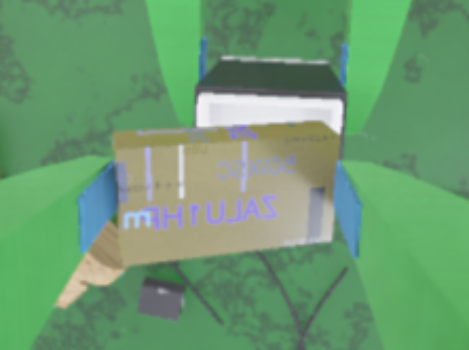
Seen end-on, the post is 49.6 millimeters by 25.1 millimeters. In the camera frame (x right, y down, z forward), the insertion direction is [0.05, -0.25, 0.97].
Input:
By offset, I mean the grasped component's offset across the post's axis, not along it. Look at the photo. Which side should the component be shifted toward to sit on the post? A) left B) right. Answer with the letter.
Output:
B
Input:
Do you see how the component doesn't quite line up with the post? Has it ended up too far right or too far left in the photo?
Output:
It's ended up too far left.
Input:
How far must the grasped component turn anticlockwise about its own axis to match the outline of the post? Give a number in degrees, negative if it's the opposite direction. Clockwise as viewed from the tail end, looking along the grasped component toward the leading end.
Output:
-1
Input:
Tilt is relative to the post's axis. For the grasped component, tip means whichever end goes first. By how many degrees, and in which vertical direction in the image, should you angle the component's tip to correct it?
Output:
6° down
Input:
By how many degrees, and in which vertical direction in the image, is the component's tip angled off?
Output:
6° up
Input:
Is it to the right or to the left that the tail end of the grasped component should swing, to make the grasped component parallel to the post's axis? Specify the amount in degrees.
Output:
19° left
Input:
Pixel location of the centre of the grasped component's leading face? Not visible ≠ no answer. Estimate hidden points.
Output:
(221, 179)
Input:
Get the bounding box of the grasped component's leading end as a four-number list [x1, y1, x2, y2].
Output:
[112, 119, 320, 240]
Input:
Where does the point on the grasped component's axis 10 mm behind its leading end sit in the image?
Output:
(230, 194)
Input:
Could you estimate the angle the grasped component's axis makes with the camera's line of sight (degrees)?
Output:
27
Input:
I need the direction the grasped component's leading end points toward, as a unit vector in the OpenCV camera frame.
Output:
[-0.28, -0.34, 0.90]
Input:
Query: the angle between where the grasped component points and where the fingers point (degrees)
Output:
18
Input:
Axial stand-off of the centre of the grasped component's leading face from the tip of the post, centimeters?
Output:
Hard to tell when looking along the axis: probably 3.70 to 5.80 cm. A look from the side would help.
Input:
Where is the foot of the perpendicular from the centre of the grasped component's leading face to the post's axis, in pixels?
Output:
(263, 182)
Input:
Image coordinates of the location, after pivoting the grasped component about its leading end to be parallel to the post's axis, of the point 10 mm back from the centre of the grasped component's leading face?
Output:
(216, 191)
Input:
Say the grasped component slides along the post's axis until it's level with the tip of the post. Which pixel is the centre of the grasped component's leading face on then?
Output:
(236, 134)
